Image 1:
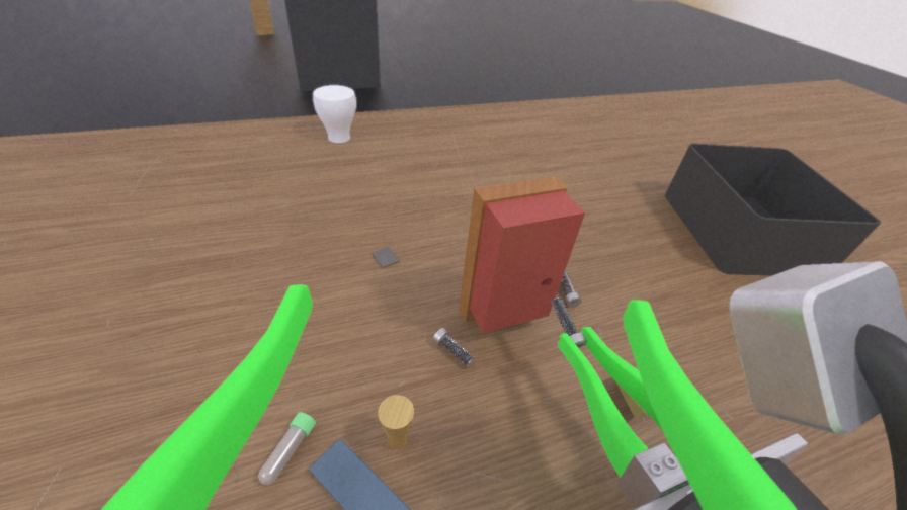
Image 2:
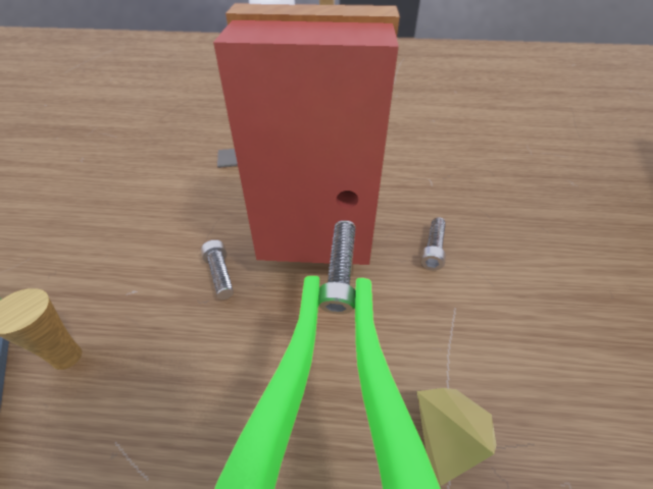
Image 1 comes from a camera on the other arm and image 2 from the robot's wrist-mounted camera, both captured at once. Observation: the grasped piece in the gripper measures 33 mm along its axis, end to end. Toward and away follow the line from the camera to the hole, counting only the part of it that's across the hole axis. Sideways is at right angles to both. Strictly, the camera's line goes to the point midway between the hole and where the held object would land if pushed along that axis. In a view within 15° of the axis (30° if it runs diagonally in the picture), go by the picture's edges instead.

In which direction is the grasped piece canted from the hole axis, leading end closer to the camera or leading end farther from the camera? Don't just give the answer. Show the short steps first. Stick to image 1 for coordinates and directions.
Leading end at (556,300)
30 mm back along its center line: (576,342)
If it were straight, that would be at (582,336)
The difference has a component of 2.8 px farther from the camera
At about 0.72 px/mm, that's 2.8 / 0.72 = 3.9 mm
Its rear end leans asin(3.9 / 30) = 7° that way, so its leading end points closer to the camera
So: closer

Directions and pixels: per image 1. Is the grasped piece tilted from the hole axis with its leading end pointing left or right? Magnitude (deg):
10° right
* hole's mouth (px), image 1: (546,283)
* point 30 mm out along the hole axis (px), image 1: (570,316)
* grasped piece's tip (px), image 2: (345,226)
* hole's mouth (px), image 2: (347,199)
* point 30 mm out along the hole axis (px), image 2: (346,254)
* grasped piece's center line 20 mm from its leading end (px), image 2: (339,273)
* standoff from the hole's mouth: 14.5 mm
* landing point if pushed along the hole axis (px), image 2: (345,202)
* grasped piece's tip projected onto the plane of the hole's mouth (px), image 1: (545,284)

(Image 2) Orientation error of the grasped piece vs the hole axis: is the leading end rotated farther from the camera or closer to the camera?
closer

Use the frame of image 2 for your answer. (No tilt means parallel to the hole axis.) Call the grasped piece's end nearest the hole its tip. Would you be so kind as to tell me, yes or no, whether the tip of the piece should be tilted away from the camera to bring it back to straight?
Yes
